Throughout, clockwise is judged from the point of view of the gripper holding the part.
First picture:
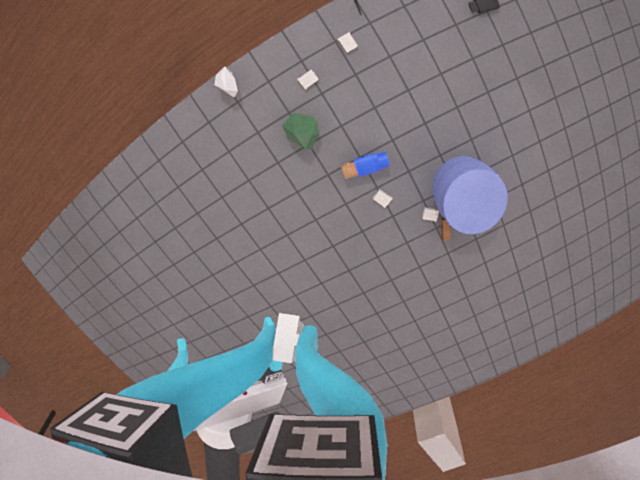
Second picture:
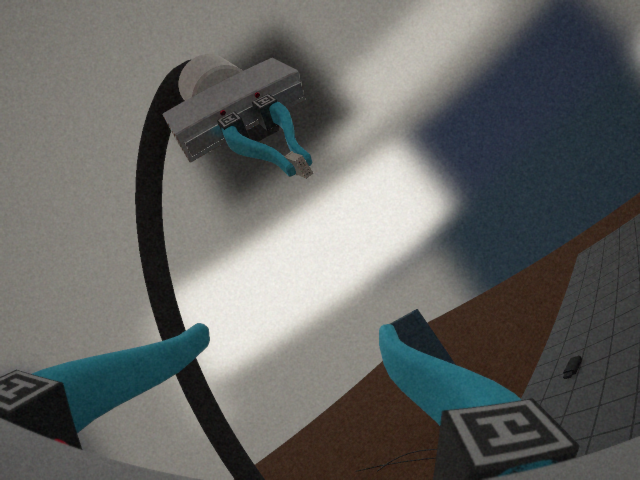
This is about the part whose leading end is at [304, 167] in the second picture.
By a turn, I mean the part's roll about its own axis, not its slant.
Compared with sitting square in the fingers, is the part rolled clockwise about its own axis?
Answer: Yes
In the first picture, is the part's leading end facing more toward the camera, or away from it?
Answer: Away
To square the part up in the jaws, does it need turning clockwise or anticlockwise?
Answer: Anticlockwise
